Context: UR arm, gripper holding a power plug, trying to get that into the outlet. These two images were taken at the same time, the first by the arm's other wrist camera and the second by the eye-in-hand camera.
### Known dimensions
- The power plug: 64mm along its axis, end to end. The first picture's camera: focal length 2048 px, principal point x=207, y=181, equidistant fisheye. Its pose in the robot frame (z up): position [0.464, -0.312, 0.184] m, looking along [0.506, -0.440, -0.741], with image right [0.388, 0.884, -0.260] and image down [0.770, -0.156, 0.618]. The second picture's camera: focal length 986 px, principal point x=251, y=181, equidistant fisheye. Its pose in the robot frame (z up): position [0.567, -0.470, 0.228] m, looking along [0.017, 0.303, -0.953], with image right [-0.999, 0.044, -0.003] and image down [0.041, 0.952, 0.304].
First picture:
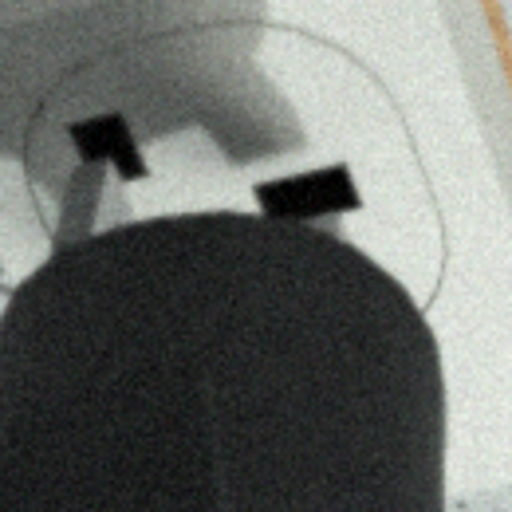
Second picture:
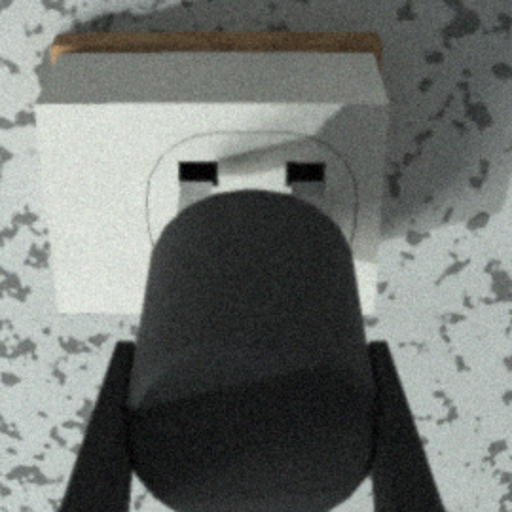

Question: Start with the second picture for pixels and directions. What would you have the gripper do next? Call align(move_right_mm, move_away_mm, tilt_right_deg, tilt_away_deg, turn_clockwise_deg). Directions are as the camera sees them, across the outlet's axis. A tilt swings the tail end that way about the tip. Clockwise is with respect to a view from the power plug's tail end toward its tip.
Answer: align(0.0, -0.3, 0, 1, 0)
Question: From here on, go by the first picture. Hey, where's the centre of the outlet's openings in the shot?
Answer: x=236, y=214
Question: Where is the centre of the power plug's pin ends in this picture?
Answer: x=234, y=250
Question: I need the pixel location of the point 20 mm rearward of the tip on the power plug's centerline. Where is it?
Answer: x=215, y=386
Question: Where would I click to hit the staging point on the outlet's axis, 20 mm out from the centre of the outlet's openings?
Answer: x=220, y=343
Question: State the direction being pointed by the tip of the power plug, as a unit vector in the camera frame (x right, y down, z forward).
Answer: [0.10, -0.58, 0.81]
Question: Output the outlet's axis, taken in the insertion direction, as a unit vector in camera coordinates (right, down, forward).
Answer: [0.08, -0.58, 0.81]
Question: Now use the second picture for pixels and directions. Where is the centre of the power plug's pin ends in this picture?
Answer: x=251, y=230
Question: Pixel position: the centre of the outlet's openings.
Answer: x=251, y=214
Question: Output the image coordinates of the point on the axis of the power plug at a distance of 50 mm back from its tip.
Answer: x=251, y=387
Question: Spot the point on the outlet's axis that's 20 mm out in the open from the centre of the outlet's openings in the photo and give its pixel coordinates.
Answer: x=251, y=266
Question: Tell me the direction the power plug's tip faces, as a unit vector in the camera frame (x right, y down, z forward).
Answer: [0.00, -0.47, 0.88]
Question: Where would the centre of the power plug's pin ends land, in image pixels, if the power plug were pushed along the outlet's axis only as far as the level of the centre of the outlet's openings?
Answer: x=251, y=215
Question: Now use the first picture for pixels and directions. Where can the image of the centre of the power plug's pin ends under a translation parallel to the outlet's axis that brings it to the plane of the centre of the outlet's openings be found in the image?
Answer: x=239, y=213
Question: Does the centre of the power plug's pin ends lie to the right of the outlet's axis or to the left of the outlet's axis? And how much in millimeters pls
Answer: right, 0.3 mm
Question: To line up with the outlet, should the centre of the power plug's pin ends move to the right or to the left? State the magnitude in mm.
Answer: left, 0.3 mm
